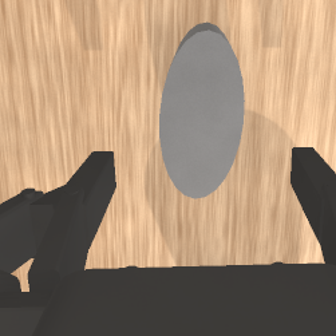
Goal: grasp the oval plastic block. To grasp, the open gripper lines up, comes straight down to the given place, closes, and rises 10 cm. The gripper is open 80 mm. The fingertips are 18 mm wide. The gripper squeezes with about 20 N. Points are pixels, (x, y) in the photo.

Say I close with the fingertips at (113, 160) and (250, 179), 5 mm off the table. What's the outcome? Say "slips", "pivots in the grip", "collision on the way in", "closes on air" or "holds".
slips
